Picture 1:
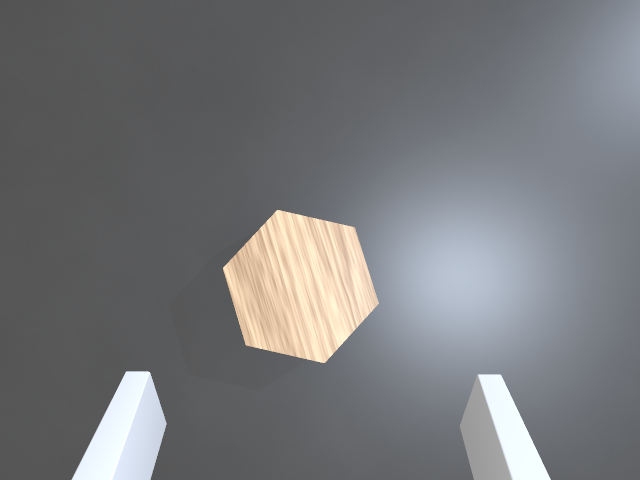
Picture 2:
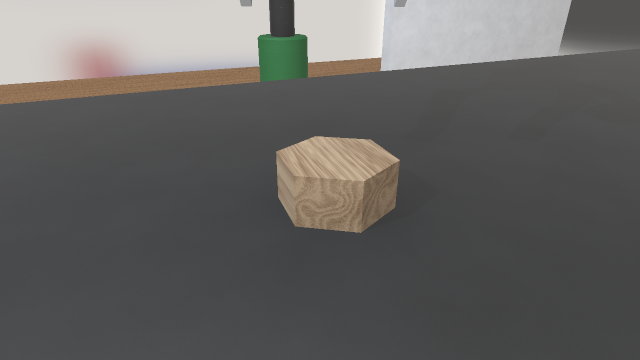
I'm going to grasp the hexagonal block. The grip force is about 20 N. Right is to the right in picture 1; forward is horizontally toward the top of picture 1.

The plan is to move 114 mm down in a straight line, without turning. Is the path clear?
No.
